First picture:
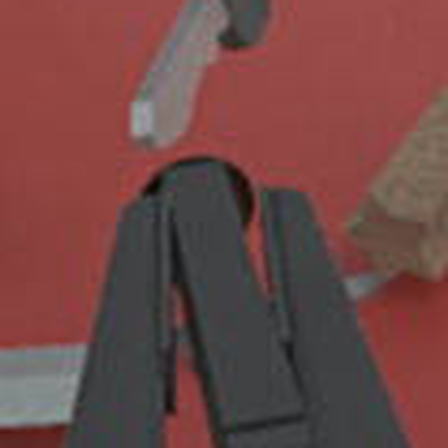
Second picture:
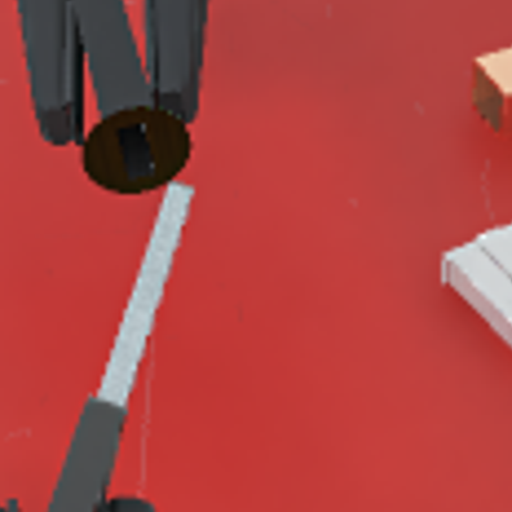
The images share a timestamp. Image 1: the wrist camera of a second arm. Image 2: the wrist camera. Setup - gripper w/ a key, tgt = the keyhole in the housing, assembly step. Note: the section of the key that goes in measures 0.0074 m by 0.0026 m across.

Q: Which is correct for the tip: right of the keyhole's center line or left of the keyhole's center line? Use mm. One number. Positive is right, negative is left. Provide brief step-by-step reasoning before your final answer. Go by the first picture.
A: Tip at (146,143), keyhole at (195,209)
Gap along the axis ≈ 10.8 mm
Pushed straight in, it lands at (159,200)
Its miss has a component of 33.0 px left
Scale that way ≈ 9.29 px/mm
Offset = 33.0 / 9.29 = 3.6 mm
Answer: -3.6
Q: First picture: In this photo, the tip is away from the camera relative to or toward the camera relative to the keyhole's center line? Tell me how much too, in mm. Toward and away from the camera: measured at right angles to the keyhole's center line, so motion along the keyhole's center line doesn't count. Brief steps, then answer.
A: The first picture: tip at (146,143), keyhole at (195,209)
The second picture: tip at (182,190), keyhole at (136,151)
Let g be the gap along the axis, d the offset away from the first picture's camera, and s the offset to the right in the first picture
s ≈ -3.6 mm
In the first picture it looks 8.5 mm out along the axis: 0.6 g - 0.8 d - 0.02 s = 8.5
In the second picture it looks 5.5 mm out along the axis: 0.64 g + 0.76 d - 0.12 s = 5.5
Solving: g = 10.8 mm, d = -2.4 mm
Answer: Toward, 2.4 mm
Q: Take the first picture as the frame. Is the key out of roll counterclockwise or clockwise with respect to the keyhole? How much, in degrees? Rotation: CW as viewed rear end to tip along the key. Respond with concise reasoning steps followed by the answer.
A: Across its tip, its midline runs from (142,135) to (150,151)
Matched to the keyhole, that would run from (145,135) to (147,151)
So it's rolled about 19° clockwise
Answer: Clockwise, 19°
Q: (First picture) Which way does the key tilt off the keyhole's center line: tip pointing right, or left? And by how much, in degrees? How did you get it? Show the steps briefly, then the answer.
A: Tip at (146,143)
30 mm back along its center line: (208,19)
If it were straight, that would be at (118,21)
The difference has a component of 87.2 px right
At about 7.18 px/mm, that's 87.2 / 7.18 = 12.1 mm
Its rear end leans asin(12.1 / 30) = 24° that way, so its tip points left
Answer: Left, 24°
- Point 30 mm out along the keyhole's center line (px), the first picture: (157,68)
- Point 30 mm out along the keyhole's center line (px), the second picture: (183,334)
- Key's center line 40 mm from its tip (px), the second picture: (84,489)
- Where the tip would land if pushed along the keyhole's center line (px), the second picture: (164,131)
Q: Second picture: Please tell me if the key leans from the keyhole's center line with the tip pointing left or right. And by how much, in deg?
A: Right, 24°
